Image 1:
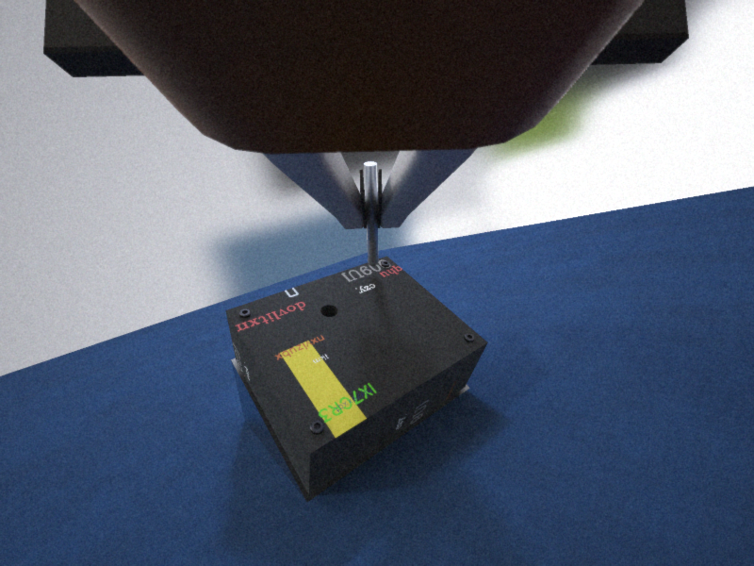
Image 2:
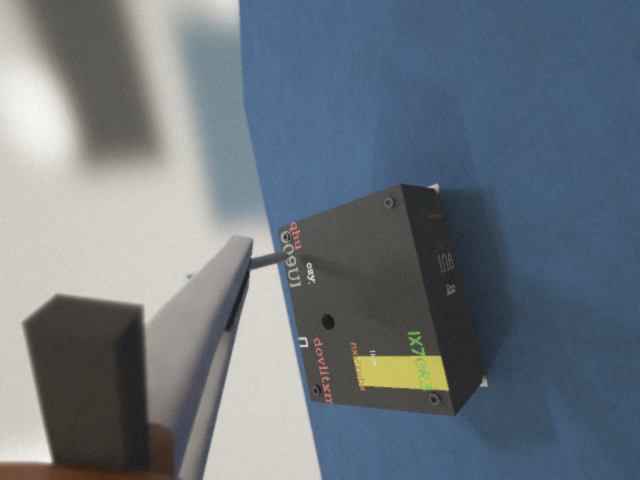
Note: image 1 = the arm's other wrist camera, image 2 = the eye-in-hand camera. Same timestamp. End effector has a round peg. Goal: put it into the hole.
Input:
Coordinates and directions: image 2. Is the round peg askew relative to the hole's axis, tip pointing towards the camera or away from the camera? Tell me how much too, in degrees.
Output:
8° towards
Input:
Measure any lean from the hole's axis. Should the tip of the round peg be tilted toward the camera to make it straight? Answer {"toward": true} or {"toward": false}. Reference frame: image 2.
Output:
{"toward": false}
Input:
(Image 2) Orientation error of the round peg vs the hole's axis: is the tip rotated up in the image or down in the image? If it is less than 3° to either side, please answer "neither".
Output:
Up
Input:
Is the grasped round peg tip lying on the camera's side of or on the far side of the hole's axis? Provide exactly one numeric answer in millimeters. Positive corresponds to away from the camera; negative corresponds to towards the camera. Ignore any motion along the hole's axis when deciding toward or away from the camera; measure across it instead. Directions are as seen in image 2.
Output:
12
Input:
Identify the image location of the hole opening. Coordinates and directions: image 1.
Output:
[329, 310]
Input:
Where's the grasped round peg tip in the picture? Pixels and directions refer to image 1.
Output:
[373, 265]
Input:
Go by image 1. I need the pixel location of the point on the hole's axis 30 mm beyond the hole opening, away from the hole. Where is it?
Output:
[333, 249]
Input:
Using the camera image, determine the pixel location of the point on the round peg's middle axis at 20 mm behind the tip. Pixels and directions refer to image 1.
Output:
[372, 226]
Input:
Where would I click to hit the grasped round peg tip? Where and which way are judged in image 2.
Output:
[286, 255]
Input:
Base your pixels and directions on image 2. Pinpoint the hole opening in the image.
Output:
[328, 322]
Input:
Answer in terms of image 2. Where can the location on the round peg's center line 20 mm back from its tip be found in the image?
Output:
[249, 264]
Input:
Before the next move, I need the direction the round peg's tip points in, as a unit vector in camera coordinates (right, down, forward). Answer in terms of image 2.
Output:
[0.71, -0.17, 0.68]
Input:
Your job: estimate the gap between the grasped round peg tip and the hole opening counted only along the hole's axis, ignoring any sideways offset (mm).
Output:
3
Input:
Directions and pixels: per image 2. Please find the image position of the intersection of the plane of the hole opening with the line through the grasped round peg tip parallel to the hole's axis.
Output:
[291, 254]
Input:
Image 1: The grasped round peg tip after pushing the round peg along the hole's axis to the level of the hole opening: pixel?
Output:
[372, 270]
